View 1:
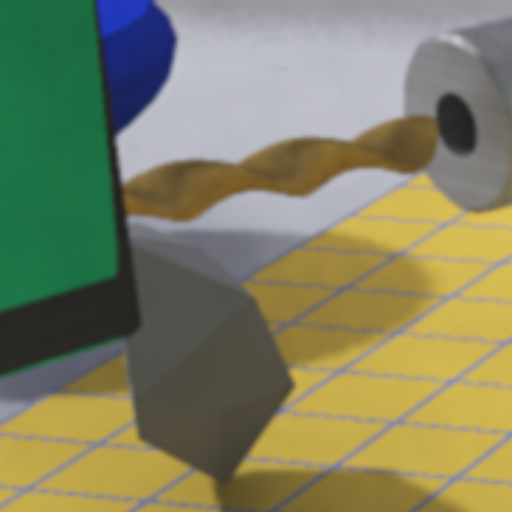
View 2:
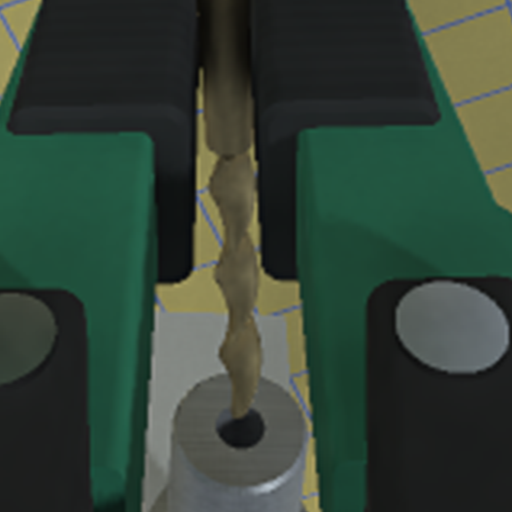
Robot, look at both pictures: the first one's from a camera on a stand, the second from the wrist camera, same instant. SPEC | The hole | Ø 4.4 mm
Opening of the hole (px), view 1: (456, 125)
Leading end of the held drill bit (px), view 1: (427, 141)
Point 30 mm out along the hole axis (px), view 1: (74, 224)
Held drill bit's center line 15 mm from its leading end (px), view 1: (256, 176)
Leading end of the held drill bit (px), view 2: (242, 400)
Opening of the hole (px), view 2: (240, 426)
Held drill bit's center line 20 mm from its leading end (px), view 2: (234, 234)
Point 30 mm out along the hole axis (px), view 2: (265, 150)
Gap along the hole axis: 2.5 mm
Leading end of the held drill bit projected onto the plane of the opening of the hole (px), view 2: (240, 420)
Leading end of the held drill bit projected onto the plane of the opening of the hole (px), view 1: (457, 134)
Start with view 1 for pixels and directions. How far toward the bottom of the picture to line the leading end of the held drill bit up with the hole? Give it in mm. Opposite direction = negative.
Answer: -0.6
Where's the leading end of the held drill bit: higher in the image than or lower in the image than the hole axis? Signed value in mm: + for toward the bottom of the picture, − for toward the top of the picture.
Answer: 0.6
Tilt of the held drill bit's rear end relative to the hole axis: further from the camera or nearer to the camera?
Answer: Nearer
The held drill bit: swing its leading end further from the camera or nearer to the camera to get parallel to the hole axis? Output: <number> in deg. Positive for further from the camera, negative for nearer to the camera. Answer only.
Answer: -7
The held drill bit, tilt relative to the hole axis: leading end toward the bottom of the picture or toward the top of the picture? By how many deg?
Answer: 2° down
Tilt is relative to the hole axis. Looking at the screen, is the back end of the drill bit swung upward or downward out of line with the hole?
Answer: upward
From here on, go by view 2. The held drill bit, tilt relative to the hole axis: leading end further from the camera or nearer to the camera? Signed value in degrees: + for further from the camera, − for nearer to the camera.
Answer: 5
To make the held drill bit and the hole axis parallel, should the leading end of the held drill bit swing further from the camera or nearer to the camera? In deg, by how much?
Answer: 5° nearer
